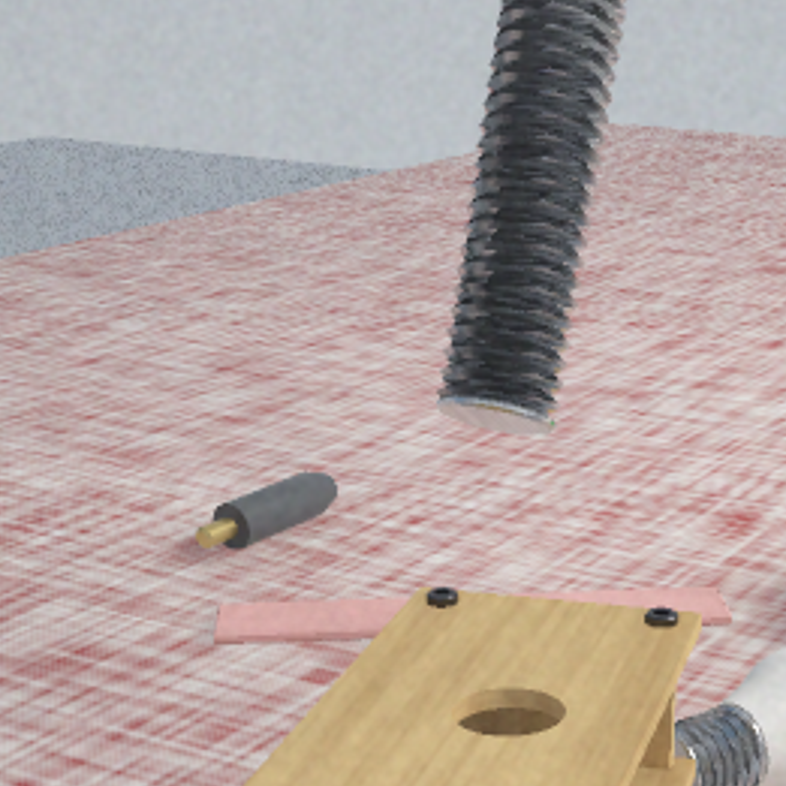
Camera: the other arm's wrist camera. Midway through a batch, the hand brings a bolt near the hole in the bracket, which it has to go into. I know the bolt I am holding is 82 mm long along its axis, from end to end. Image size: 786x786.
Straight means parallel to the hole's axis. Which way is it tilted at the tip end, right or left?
left

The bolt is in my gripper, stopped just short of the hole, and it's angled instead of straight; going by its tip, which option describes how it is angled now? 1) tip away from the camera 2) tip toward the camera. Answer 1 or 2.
2

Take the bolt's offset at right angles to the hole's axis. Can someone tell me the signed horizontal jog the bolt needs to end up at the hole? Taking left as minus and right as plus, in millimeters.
+0.8 mm
